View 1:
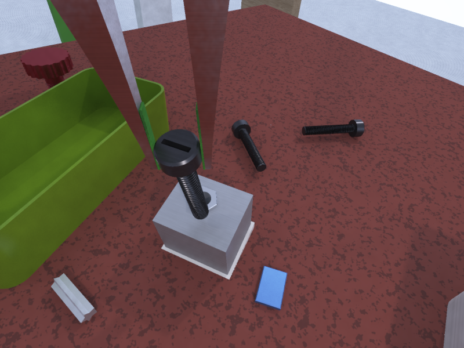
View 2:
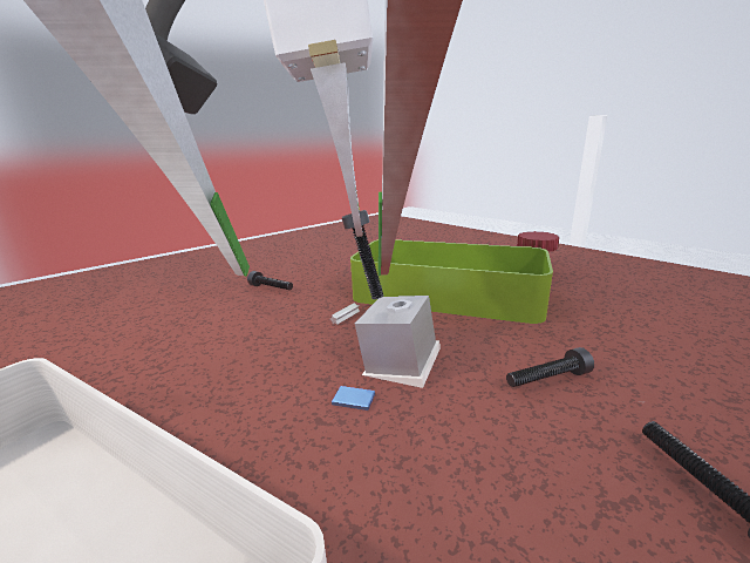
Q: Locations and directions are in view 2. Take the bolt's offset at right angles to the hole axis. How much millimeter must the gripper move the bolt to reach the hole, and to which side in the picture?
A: 15 mm to the right
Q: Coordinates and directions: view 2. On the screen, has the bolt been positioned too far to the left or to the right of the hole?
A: It has been positioned too far to the left.
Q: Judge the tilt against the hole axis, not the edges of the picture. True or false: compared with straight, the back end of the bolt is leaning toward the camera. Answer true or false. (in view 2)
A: false
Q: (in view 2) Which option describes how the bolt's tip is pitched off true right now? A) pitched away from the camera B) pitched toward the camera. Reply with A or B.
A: B
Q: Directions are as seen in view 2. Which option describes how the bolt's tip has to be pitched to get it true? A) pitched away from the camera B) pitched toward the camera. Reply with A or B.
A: A
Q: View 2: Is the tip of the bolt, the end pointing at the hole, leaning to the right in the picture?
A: Yes
